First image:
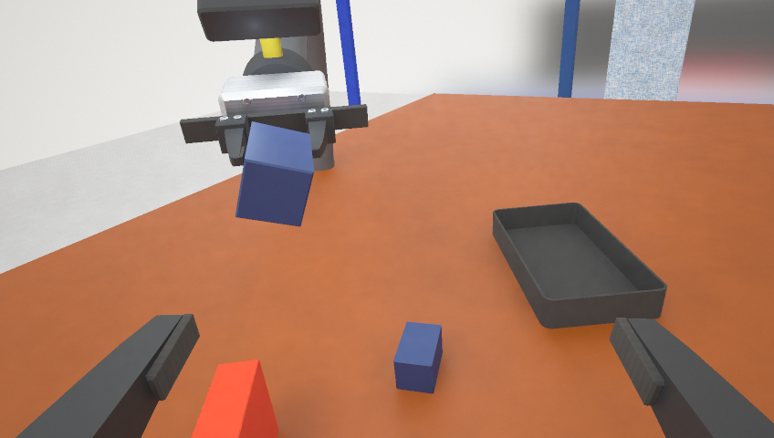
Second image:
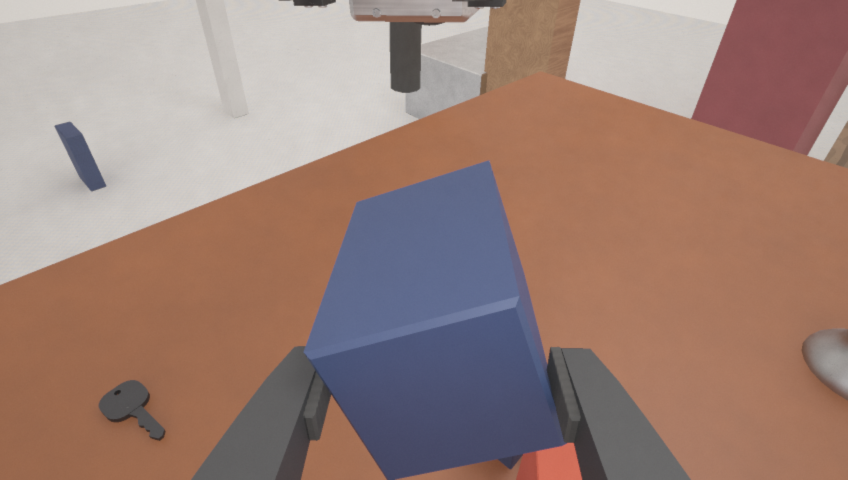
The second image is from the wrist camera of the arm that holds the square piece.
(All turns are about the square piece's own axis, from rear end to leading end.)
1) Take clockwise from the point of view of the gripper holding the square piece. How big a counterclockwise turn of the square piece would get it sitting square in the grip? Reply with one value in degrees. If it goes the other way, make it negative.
-19

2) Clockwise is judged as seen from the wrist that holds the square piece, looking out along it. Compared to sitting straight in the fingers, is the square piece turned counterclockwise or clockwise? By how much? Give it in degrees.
counterclockwise, 19°

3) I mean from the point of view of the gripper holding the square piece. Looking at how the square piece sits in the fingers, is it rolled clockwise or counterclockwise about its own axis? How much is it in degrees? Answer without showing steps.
counterclockwise, 19°

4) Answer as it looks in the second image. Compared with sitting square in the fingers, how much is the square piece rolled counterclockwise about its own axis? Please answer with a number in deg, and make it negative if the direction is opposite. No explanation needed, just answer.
19
